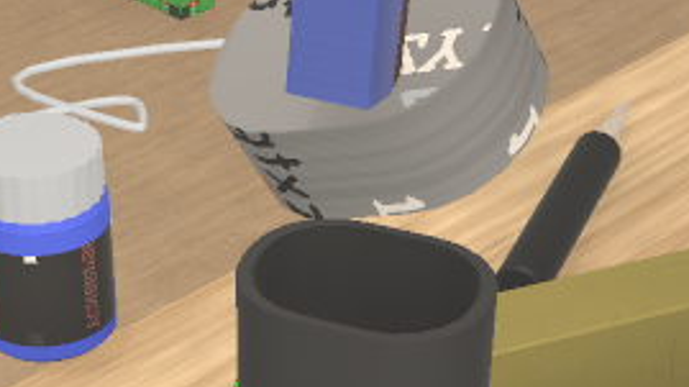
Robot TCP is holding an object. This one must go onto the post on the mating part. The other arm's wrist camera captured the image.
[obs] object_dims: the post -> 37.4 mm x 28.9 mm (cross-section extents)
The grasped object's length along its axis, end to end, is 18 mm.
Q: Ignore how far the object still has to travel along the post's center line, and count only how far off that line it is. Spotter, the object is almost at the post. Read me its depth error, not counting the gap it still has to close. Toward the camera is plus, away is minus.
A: -5 mm

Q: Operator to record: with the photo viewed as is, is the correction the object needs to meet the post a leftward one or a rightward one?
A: Leftward

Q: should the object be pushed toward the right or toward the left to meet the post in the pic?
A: toward the left

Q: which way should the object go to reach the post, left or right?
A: left

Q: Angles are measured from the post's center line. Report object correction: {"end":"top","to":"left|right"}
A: {"end":"top","to":"right"}

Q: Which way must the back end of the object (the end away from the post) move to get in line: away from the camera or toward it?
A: Away from the camera

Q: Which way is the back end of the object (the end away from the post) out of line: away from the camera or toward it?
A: Toward it

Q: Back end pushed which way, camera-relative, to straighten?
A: Away from the camera.
